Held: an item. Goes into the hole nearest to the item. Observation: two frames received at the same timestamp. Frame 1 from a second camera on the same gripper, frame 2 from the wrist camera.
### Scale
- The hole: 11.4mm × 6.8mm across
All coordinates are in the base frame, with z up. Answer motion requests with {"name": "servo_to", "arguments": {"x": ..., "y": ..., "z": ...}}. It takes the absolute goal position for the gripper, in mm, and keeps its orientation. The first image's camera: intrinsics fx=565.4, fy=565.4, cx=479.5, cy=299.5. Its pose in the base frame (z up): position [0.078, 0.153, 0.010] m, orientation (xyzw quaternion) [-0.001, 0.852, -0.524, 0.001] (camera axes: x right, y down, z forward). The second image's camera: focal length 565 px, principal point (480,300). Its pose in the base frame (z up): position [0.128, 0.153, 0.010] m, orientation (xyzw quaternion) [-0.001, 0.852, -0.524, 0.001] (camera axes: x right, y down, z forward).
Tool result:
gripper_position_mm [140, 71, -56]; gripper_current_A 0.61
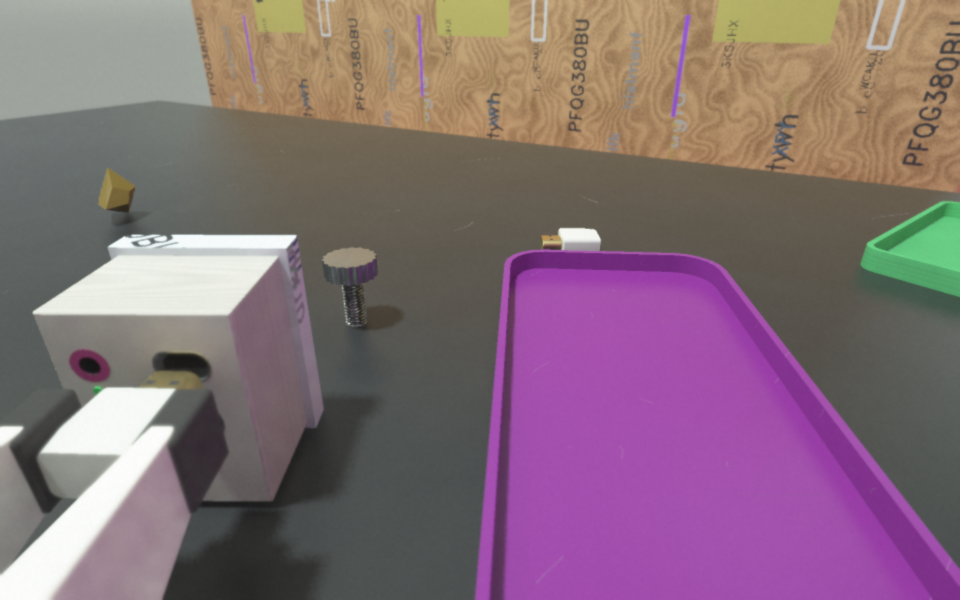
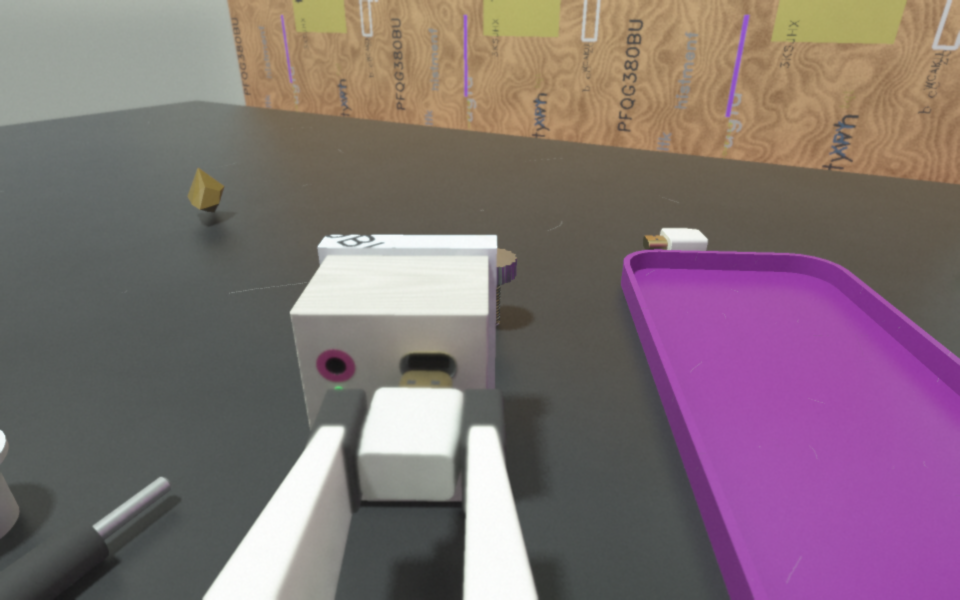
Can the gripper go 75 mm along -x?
{"name": "servo_to", "arguments": {"x": 65, "y": 71, "z": -56}}
